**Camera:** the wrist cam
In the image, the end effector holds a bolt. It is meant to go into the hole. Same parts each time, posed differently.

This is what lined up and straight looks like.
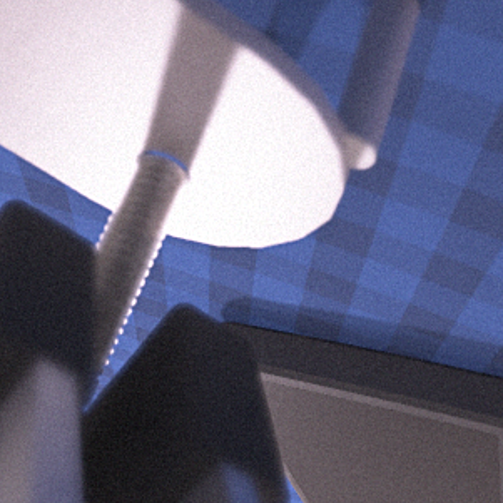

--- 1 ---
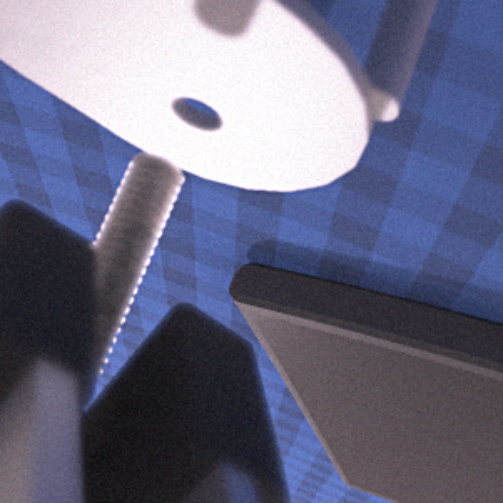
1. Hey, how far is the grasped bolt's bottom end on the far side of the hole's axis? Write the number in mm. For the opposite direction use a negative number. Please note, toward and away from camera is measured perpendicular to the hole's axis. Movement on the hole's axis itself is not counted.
-1.4

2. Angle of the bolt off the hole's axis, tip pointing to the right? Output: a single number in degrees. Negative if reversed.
-2
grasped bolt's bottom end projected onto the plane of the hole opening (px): (190, 104)

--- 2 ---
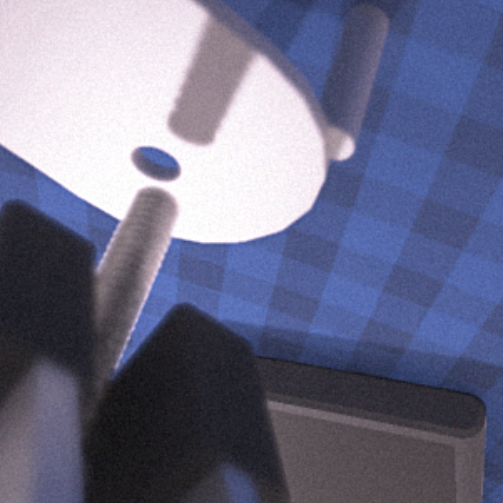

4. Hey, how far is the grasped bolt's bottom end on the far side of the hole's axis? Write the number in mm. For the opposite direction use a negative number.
+0.5
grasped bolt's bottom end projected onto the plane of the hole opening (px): (171, 173)

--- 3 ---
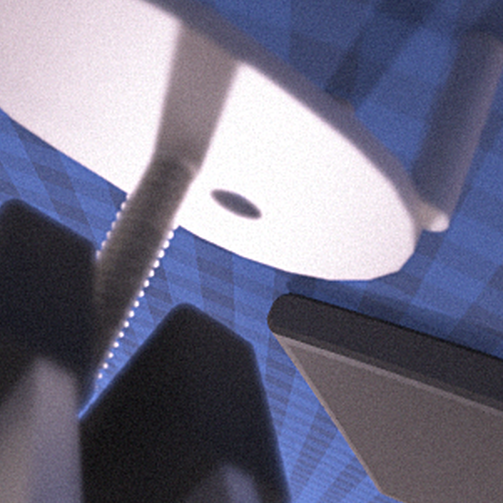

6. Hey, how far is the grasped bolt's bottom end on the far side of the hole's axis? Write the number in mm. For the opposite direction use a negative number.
-3.0

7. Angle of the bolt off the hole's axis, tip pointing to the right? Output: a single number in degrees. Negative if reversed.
0
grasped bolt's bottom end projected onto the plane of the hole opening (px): (176, 162)
